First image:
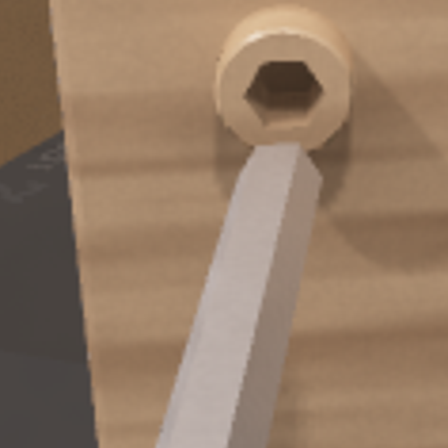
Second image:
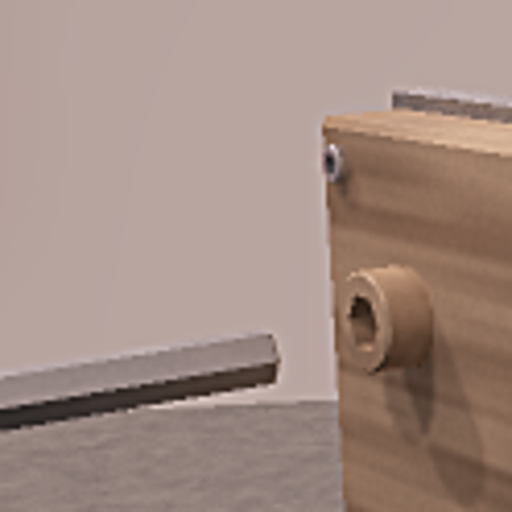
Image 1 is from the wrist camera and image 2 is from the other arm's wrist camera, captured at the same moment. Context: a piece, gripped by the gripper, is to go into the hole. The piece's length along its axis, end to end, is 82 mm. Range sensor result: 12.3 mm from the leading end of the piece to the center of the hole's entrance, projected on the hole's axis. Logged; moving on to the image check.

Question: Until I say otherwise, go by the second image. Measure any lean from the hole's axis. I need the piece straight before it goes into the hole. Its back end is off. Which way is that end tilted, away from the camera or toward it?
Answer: Away from the camera.

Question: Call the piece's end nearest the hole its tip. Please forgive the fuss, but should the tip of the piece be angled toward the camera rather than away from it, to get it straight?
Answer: No
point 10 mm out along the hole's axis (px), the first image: (280, 139)
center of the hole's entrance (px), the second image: (363, 323)
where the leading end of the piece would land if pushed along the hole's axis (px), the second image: (363, 340)

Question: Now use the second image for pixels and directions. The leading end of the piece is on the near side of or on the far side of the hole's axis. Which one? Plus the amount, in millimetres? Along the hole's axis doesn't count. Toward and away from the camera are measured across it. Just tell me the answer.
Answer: 1 mm to the far side
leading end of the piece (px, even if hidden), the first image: (280, 175)
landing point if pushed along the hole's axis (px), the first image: (285, 117)
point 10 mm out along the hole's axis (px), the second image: (287, 334)
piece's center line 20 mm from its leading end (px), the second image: (101, 383)
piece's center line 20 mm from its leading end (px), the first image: (249, 299)

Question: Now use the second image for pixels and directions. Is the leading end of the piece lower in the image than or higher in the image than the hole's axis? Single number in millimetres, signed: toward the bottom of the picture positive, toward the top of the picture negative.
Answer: 2

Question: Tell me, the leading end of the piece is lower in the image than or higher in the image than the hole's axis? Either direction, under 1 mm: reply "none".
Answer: lower
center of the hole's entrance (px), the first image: (284, 94)

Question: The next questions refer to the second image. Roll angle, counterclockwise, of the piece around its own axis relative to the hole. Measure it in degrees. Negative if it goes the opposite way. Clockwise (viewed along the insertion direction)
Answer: -1
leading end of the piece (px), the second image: (270, 355)

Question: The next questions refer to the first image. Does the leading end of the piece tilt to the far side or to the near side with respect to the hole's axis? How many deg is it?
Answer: 2° to the near side

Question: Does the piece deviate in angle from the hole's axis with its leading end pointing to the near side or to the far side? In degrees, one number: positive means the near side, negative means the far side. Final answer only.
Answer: 2

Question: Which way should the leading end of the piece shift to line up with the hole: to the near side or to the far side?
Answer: near side

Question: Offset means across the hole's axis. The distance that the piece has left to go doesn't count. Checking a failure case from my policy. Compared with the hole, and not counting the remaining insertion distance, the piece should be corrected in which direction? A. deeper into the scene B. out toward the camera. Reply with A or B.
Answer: B
